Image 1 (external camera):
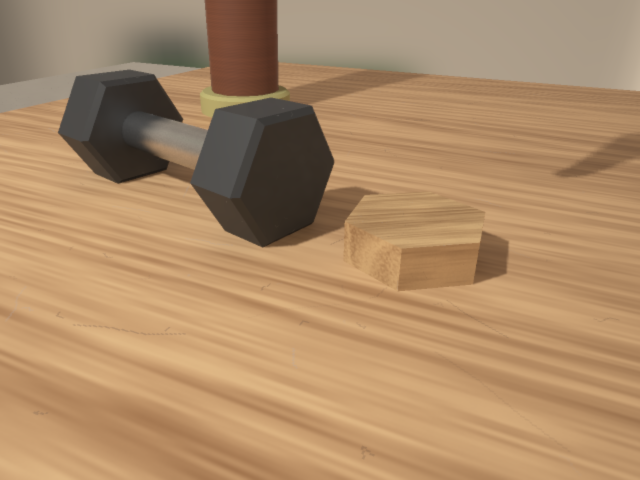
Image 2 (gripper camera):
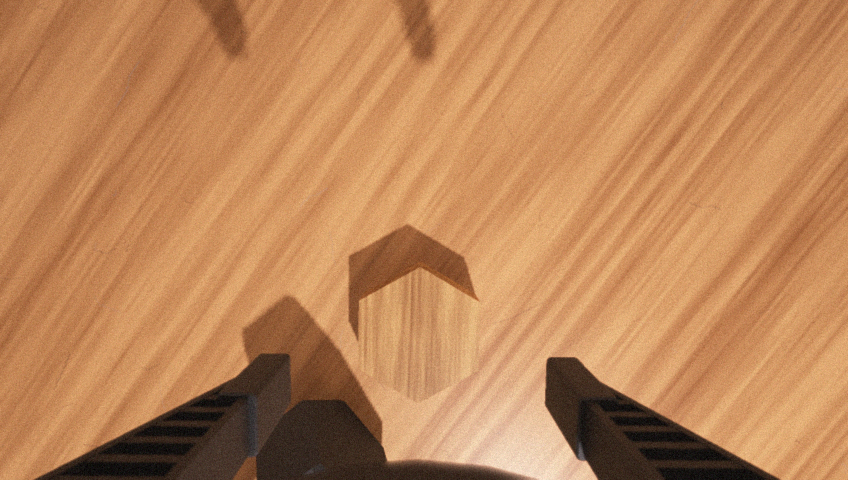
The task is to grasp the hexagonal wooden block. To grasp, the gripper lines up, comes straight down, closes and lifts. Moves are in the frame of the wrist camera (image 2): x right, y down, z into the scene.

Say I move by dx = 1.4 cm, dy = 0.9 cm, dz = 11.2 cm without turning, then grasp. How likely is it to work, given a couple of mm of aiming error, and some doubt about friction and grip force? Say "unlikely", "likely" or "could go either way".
unlikely

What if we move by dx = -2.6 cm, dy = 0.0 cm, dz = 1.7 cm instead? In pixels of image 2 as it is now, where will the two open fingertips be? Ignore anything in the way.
(225, 362) and (449, 365)

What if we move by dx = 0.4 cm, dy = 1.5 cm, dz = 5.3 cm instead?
(339, 376) and (518, 378)

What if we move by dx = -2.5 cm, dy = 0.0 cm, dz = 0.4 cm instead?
(206, 375) and (454, 378)

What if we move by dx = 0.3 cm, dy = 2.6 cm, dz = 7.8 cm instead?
(349, 384) and (506, 386)

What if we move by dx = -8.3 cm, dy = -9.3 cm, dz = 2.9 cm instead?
(75, 81) and (282, 84)

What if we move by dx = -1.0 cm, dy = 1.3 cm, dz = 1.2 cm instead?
(270, 407) and (502, 410)

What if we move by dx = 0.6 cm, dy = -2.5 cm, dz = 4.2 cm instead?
(339, 277) and (531, 280)

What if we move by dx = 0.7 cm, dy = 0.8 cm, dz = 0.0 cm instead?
(316, 408) and (569, 411)
